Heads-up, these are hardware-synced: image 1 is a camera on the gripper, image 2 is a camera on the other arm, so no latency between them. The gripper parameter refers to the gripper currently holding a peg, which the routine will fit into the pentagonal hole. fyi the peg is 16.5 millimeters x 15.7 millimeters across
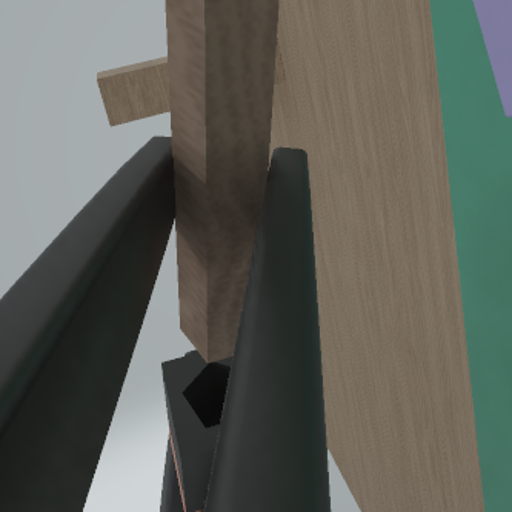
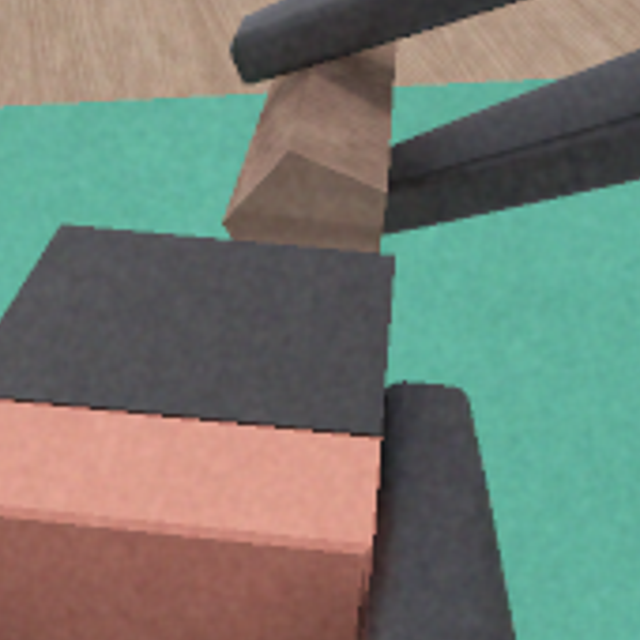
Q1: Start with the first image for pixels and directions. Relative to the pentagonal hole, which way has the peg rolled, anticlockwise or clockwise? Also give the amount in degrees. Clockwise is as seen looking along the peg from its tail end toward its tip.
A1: 1.6 deg anticlockwise
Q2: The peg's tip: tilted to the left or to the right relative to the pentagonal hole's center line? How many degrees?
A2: 1.5 deg left
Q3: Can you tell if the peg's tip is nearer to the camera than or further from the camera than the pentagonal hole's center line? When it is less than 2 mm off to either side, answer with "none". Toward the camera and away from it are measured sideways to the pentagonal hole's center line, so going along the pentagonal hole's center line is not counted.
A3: nearer
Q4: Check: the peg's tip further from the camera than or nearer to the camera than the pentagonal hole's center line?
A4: nearer
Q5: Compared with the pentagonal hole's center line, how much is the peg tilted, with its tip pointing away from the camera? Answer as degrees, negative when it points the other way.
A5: -1.2
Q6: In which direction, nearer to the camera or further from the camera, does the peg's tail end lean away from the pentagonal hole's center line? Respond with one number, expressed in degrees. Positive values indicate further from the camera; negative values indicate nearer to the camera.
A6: +1.2
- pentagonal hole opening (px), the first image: (220, 392)
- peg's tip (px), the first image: (222, 328)
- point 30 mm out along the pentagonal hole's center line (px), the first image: (217, 307)
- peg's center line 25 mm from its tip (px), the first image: (223, 235)
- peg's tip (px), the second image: (309, 233)
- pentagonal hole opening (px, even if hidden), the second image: (222, 378)
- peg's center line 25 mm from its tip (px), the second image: (326, 148)
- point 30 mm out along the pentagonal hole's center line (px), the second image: (268, 224)
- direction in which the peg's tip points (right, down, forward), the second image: [-0.08, 0.46, -0.88]
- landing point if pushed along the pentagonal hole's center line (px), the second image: (276, 381)
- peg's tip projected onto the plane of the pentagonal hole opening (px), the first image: (224, 409)
